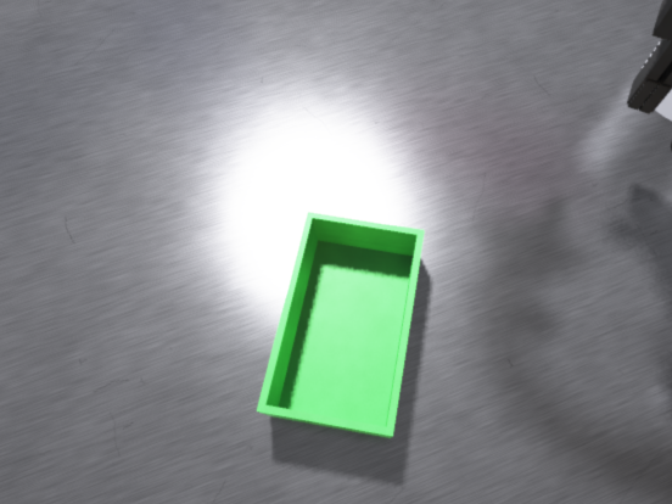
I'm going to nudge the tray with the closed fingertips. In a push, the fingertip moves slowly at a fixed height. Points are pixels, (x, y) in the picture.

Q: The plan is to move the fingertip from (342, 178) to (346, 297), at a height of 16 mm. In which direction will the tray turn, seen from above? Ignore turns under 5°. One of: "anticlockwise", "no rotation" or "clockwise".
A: no rotation
